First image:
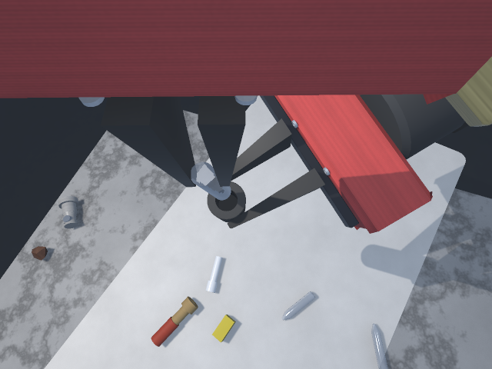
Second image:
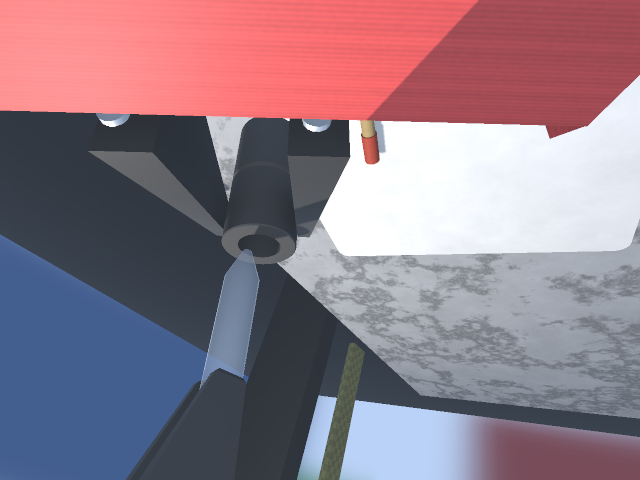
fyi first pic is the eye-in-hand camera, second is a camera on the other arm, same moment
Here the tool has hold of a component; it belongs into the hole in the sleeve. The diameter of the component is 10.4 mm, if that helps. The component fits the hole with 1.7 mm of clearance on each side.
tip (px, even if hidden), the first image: (225, 193)
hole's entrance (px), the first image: (226, 199)
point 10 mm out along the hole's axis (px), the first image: (225, 197)
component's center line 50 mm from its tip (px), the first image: (203, 175)
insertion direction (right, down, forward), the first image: [-0.01, 0.18, 0.98]
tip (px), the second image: (247, 251)
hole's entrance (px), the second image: (259, 246)
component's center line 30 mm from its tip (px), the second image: (228, 348)
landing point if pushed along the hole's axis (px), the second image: (248, 244)
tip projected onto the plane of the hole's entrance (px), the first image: (225, 194)

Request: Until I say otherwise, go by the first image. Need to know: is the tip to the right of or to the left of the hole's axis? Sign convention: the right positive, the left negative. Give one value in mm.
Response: -1

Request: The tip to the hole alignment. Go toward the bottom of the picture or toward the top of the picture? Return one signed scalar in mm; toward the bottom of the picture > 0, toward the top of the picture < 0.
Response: 3

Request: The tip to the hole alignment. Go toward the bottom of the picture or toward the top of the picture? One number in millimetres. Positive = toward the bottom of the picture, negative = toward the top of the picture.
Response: 3

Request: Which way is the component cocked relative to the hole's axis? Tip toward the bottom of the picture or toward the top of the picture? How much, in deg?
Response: down, 1°

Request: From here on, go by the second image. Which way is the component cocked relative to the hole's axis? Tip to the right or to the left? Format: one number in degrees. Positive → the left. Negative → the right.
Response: -3

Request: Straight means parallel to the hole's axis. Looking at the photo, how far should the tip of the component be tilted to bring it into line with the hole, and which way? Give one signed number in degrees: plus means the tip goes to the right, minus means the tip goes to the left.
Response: -3°
